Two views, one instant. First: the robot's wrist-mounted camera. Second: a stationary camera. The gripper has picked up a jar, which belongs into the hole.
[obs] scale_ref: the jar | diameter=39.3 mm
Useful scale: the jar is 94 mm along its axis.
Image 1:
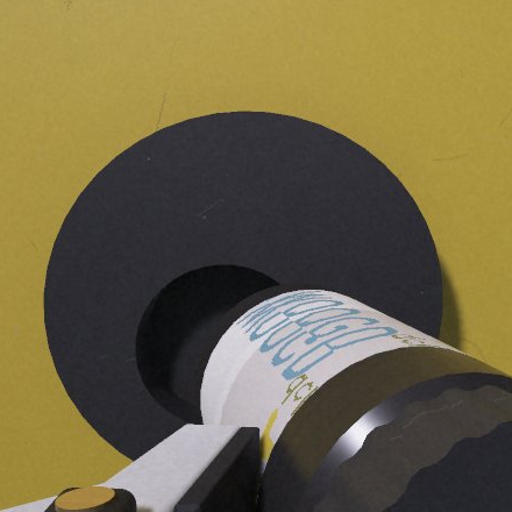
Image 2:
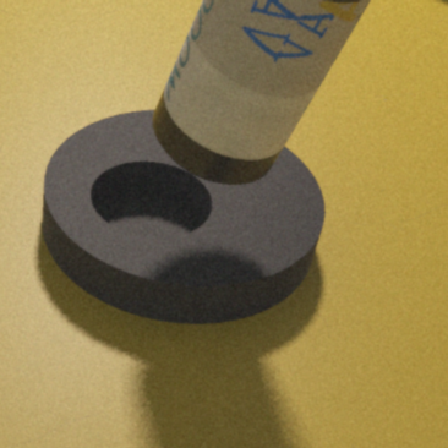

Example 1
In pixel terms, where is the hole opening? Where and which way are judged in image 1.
[224, 346]
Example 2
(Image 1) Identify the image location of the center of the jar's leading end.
[292, 374]
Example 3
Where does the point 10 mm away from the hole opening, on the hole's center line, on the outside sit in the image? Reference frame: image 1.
[219, 356]
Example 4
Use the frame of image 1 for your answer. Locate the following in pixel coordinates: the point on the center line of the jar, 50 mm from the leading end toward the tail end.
[370, 454]
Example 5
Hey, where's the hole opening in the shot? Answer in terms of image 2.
[151, 198]
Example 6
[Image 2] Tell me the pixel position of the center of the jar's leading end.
[211, 141]
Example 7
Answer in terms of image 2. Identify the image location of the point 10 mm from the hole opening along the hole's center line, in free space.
[155, 173]
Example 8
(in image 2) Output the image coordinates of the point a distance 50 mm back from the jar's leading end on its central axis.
[282, 3]
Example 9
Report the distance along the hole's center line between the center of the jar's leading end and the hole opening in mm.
28.6 mm
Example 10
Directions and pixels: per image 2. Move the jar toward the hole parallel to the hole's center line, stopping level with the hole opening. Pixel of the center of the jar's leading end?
[197, 215]
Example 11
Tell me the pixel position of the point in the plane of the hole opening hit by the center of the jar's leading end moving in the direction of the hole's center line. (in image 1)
[293, 344]
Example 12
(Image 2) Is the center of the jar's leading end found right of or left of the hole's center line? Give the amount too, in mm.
right, 15.6 mm
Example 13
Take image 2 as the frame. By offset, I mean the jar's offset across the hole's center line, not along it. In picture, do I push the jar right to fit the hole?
No
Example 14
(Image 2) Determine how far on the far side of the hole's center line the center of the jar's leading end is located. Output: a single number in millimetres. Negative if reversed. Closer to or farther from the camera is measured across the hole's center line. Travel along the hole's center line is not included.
-5.3
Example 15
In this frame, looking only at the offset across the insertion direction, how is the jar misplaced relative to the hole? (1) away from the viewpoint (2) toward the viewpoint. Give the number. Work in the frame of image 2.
2
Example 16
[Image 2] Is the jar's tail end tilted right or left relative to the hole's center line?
right
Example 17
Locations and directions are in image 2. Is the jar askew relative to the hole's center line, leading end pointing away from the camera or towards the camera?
away
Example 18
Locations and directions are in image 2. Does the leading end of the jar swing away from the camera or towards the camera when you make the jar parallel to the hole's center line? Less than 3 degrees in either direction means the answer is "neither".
towards
